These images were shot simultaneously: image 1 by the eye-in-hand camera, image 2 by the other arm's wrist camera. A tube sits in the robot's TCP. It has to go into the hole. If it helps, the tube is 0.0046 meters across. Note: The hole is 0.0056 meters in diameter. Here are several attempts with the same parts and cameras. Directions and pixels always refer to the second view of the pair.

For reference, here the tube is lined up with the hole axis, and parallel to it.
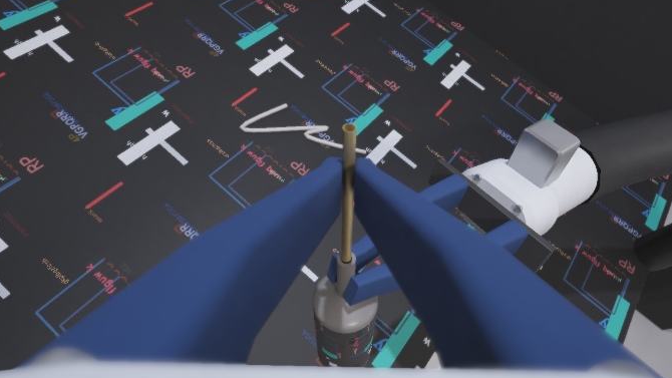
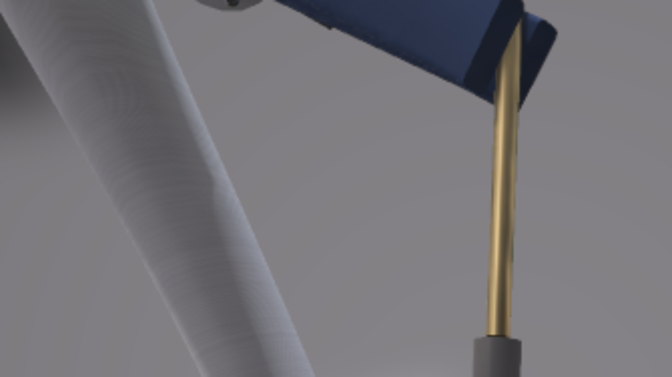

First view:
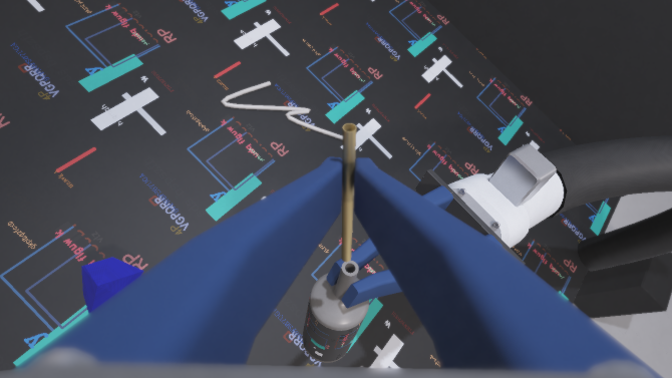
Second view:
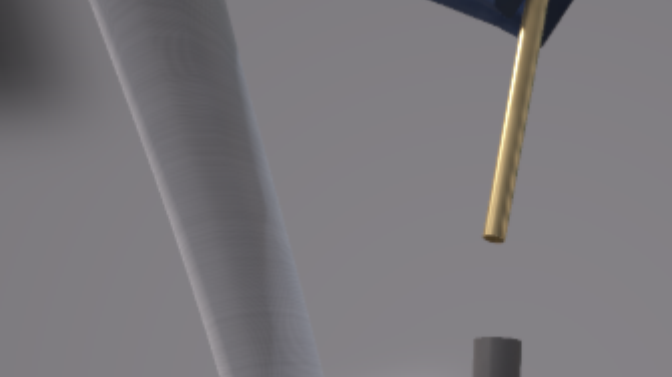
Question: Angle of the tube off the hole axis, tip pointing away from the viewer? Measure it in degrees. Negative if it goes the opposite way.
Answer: -4
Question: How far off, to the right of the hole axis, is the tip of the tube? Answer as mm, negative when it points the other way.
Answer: -1.5
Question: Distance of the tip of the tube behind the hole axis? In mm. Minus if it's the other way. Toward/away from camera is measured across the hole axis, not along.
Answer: 7.4
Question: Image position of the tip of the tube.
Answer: (493, 239)
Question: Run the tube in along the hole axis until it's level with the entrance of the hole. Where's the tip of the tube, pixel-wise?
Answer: (489, 345)

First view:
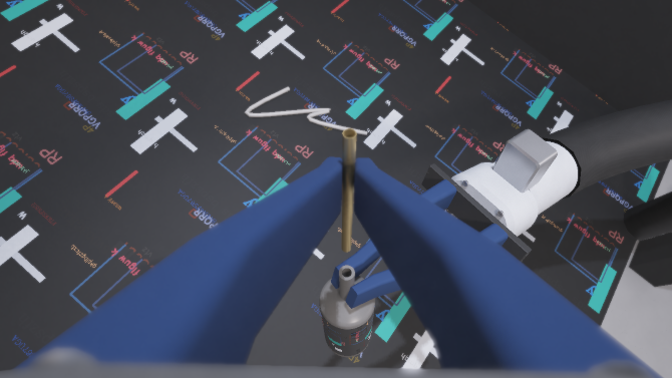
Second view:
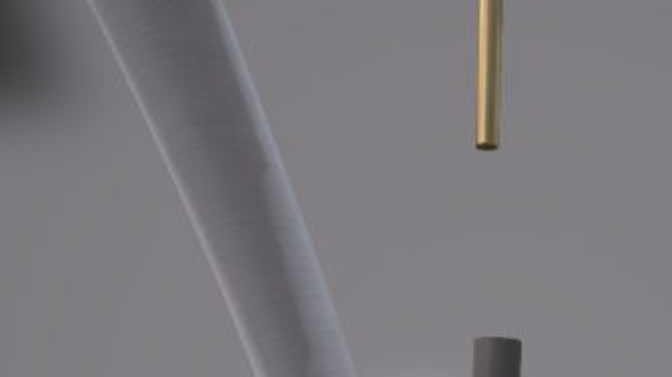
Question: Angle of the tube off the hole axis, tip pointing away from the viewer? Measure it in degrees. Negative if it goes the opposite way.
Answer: 1
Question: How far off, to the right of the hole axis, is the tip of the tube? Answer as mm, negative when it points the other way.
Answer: -3.4
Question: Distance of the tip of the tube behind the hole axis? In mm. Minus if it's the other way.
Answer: 2.5
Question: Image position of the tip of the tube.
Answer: (487, 147)
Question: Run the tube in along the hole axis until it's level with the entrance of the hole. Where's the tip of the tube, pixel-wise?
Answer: (479, 341)

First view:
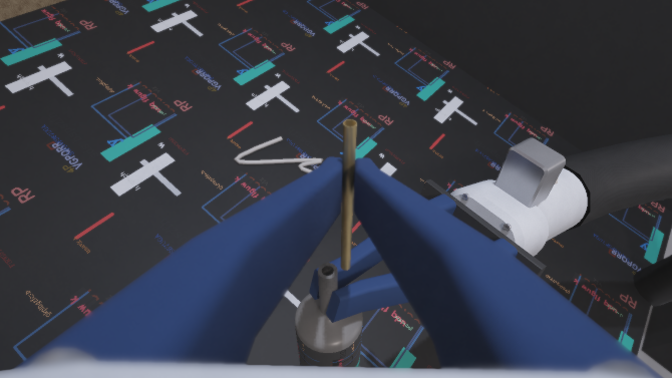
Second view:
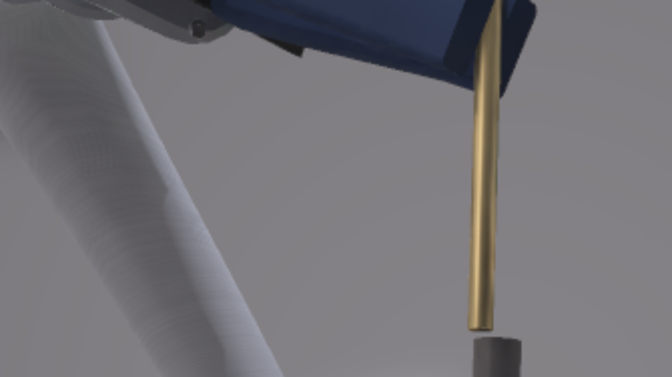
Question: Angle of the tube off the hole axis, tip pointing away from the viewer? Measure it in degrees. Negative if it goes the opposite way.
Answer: 0
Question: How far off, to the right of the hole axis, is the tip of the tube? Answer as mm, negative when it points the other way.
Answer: -3.2
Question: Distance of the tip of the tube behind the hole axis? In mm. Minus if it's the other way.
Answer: -7.7
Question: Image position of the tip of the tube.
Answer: (480, 330)
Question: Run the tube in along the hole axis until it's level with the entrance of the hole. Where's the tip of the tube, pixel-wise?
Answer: (480, 333)
